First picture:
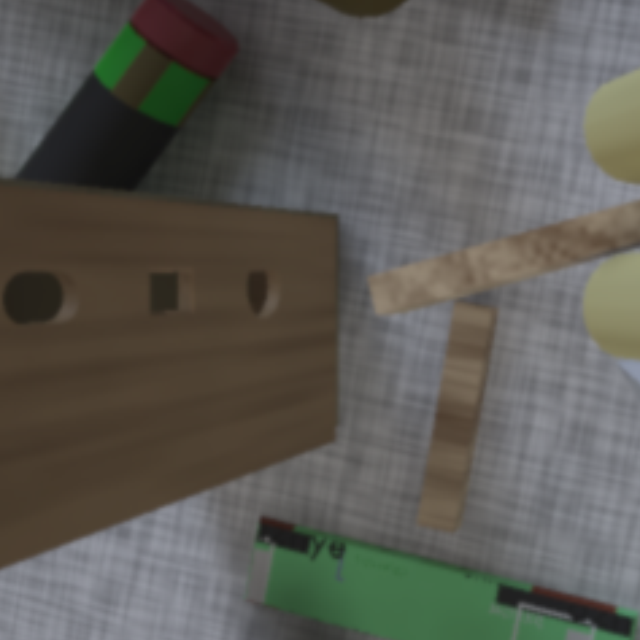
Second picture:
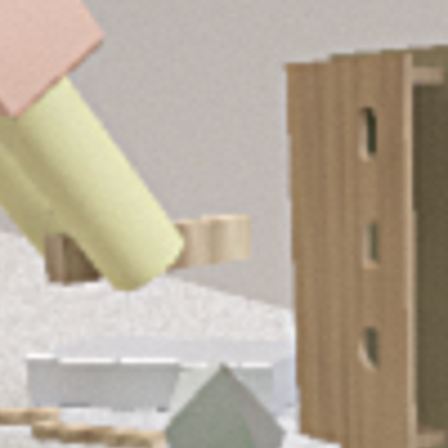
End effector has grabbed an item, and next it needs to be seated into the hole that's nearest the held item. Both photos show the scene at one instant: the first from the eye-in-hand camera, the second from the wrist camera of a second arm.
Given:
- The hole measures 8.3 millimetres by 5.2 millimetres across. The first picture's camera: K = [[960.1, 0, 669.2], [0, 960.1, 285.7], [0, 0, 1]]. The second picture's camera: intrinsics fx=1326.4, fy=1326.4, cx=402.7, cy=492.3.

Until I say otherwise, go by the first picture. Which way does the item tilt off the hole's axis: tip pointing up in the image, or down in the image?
down
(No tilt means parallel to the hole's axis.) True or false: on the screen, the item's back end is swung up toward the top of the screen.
True
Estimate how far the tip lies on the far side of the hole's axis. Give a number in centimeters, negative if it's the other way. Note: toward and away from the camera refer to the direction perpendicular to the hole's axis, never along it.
-0.32
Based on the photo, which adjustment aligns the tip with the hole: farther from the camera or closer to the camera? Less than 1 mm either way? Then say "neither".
farther
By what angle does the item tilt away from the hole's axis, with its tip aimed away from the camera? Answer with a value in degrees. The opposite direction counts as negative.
0
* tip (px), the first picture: (385, 295)
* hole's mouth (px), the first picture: (172, 291)
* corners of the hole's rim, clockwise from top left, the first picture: (151, 272), (192, 271), (192, 310), (151, 313)
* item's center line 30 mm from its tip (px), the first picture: (617, 230)
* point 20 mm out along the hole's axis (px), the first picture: (317, 293)
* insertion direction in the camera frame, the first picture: [-0.99, -0.01, 0.13]
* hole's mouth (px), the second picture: (369, 243)
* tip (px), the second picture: (241, 236)
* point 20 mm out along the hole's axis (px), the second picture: (288, 250)
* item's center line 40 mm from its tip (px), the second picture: (80, 257)
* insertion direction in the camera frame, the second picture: [0.77, -0.18, 0.61]
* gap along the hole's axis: 3.06 cm
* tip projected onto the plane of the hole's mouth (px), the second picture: (368, 227)
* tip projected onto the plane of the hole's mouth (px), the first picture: (156, 293)
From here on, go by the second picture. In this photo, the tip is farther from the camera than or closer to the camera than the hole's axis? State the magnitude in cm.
closer, 0.02 cm
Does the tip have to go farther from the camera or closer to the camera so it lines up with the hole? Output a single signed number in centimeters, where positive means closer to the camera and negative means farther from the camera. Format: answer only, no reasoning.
-0.02
